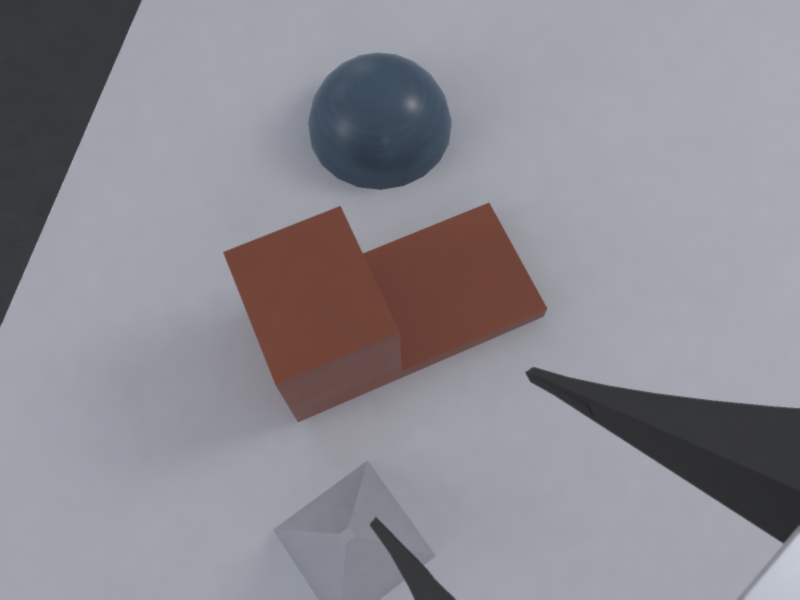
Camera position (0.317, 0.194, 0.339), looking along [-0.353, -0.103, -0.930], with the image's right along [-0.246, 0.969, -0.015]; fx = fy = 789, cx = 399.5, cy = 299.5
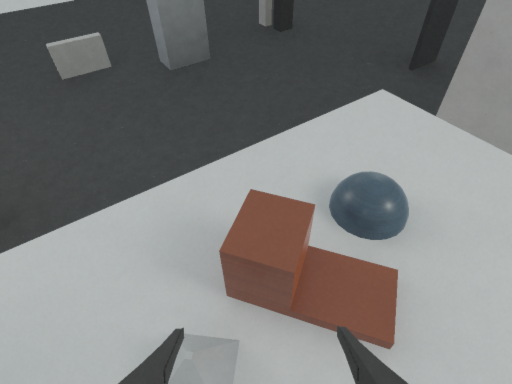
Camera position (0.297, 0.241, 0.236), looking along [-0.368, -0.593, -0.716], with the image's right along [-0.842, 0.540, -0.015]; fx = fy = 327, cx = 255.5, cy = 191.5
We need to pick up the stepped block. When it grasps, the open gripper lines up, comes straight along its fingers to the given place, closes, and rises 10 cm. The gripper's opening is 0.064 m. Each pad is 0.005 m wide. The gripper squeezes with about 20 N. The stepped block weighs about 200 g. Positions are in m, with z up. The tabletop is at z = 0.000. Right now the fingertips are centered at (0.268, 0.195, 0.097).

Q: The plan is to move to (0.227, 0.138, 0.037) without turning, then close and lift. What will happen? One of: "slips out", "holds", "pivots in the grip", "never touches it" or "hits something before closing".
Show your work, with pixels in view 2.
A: Open fingertips: (219, 263) and (310, 262)
Their height above the table: 0.037 m
Way in: clear.
The fingers overlap it by 0.031 m from their tips.
Width at the pads: 0.054 m
Once gripped, the pads press on it about 10° from head-on.
Weight: about 200 g
Center of mass: (284, 259)
The pads can hold that.
Answer: holds

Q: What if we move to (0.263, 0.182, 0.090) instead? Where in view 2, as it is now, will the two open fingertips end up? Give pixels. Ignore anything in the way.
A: (184, 307) and (322, 306)

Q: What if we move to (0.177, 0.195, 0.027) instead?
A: (326, 297) and (421, 296)

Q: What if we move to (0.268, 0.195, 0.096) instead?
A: (184, 333) and (336, 331)

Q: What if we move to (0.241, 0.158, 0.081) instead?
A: (205, 259) and (320, 257)
